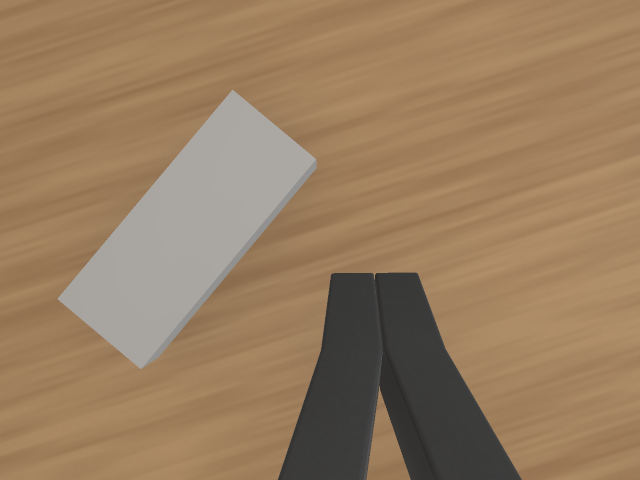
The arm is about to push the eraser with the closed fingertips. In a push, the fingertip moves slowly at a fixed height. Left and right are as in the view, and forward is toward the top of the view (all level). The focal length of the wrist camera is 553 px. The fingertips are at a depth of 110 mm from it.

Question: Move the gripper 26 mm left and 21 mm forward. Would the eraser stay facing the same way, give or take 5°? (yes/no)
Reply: no
